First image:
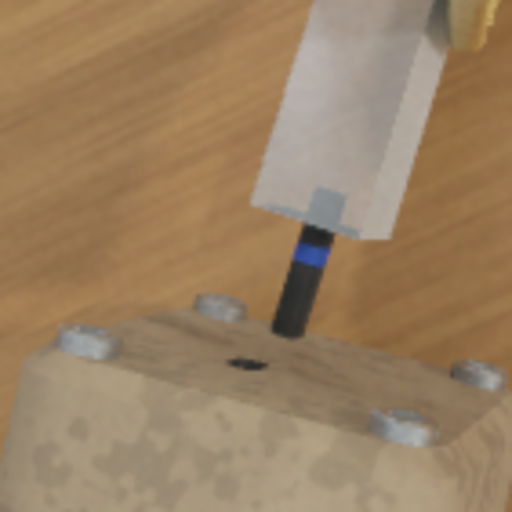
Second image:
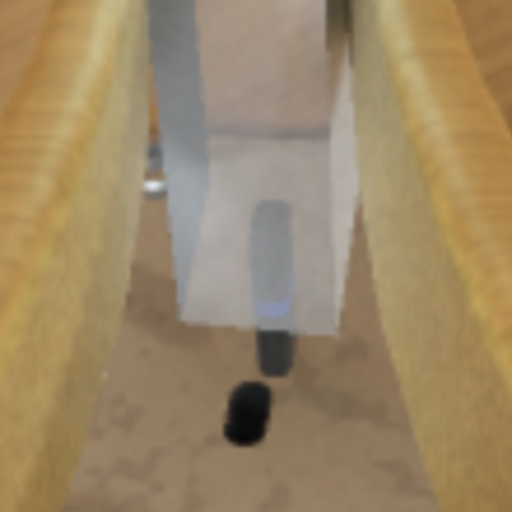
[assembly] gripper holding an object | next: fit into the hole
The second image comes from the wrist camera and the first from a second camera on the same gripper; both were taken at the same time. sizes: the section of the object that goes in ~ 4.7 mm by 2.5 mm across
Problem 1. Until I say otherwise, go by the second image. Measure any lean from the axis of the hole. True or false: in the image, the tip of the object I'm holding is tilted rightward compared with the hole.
False
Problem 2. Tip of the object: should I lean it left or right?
Right.
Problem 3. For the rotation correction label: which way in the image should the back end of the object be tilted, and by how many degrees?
Left, 5°
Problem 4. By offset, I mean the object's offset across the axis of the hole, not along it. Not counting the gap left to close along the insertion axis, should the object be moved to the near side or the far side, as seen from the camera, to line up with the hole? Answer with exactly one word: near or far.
near
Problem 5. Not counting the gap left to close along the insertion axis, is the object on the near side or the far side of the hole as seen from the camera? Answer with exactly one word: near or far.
far
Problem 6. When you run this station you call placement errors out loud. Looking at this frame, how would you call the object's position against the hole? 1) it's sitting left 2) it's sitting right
2
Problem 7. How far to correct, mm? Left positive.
3 mm
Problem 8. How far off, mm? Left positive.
-3 mm
